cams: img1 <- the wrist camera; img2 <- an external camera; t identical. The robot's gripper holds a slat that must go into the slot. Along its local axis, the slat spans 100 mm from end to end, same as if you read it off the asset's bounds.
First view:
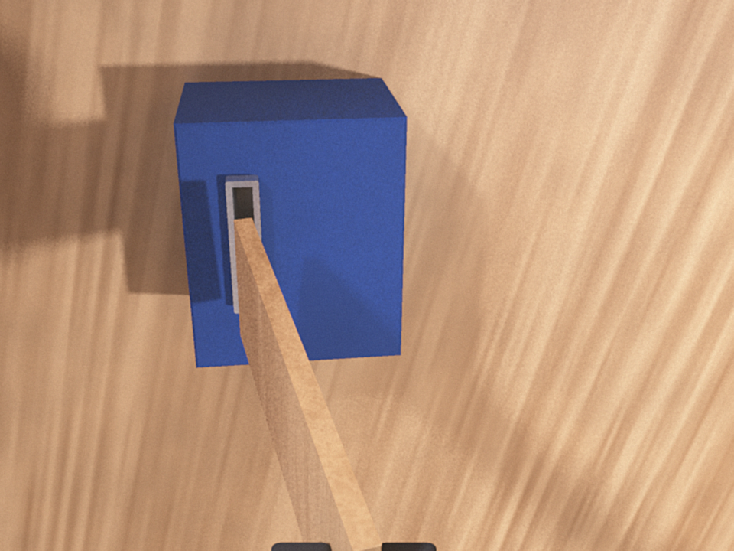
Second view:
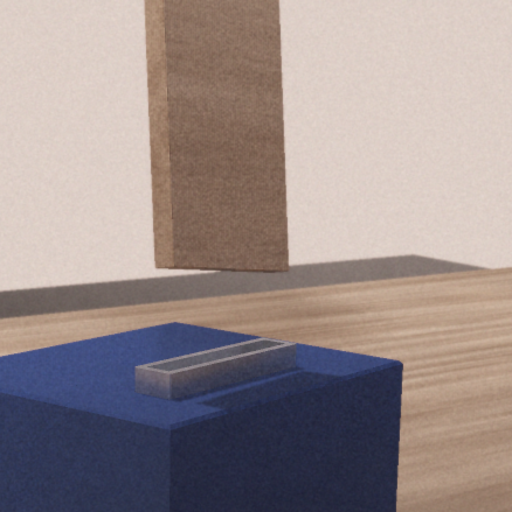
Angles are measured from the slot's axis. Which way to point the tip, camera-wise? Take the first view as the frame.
Away from the camera.

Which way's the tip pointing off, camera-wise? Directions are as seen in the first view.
Toward the camera.

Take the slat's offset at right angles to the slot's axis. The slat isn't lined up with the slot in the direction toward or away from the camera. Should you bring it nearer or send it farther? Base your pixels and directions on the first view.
Nearer

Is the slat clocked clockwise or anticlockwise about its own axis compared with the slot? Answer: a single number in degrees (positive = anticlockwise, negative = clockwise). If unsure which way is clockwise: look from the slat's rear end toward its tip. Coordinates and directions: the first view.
0

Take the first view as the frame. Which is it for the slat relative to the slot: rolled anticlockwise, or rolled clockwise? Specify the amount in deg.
0°

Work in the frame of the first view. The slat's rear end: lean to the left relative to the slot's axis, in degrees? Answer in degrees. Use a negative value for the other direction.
-10

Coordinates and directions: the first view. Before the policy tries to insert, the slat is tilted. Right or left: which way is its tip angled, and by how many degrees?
Left, 10 degrees
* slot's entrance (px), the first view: [245, 249]
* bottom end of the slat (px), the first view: [245, 278]
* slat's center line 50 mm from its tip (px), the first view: [291, 409]
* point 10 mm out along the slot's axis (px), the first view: [246, 265]
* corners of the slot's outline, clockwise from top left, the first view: [231, 187], [252, 186], [259, 306], [239, 307]
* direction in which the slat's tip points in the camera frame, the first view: [-0.29, -0.52, 0.80]
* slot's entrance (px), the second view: [219, 354]
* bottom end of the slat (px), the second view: [225, 270]
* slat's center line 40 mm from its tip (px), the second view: [216, 47]
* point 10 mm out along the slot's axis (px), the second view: [220, 300]
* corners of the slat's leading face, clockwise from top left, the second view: [154, 268], [174, 267], [289, 271], [270, 273]
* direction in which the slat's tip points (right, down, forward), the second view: [0.03, 1.00, 0.05]
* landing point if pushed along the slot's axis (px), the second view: [223, 354]
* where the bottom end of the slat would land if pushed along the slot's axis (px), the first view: [245, 252]

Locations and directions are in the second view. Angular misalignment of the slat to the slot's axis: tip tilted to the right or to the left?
right
